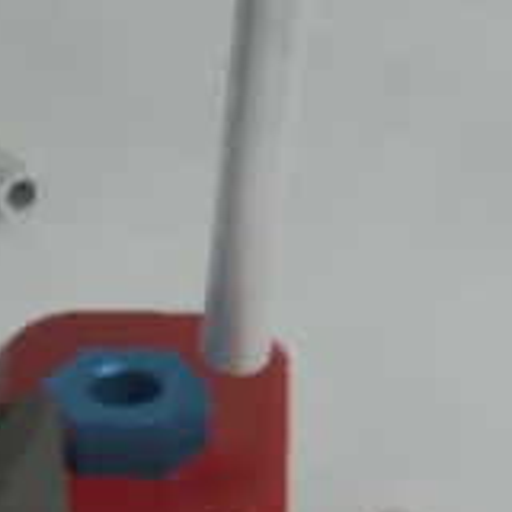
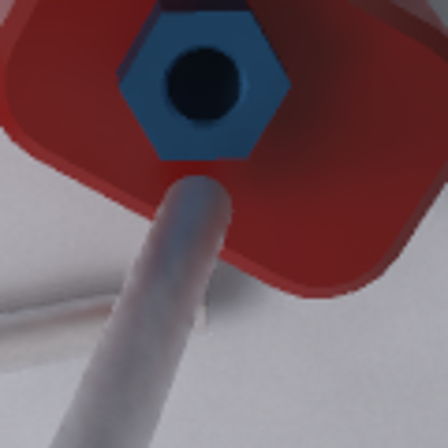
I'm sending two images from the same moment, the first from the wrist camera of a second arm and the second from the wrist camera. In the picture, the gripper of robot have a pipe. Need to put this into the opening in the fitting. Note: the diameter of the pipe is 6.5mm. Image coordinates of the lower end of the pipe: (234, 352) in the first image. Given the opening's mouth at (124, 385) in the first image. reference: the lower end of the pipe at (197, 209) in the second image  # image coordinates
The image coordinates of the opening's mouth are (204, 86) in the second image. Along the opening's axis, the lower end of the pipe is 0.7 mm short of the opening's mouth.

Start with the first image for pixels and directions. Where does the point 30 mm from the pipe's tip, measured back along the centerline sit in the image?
(263, 92)
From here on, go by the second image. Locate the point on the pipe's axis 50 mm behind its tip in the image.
(116, 407)
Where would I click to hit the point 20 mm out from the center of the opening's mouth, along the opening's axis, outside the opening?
(220, 146)
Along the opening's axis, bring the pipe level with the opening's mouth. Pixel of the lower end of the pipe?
(196, 207)
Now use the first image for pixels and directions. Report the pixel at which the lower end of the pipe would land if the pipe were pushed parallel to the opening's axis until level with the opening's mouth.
(234, 359)
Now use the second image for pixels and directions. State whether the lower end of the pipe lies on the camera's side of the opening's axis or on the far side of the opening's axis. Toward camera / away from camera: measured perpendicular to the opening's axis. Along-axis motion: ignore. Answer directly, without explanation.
Far side
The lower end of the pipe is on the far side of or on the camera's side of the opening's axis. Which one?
Far side
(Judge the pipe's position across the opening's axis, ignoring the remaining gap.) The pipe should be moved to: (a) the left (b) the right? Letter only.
b
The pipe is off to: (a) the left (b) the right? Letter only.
a
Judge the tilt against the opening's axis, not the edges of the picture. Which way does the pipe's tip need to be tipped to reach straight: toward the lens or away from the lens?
Toward the lens, by 3°.
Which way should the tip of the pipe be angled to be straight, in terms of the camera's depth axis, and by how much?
Toward the camera, 3°
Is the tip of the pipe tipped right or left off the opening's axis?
Right
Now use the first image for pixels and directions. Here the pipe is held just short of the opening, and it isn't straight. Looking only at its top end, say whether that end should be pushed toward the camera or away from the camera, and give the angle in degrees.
Away from the camera, 9°
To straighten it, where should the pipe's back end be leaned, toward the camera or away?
It should be leaned away from the camera.
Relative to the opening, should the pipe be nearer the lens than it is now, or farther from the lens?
Nearer
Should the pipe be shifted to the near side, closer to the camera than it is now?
Yes
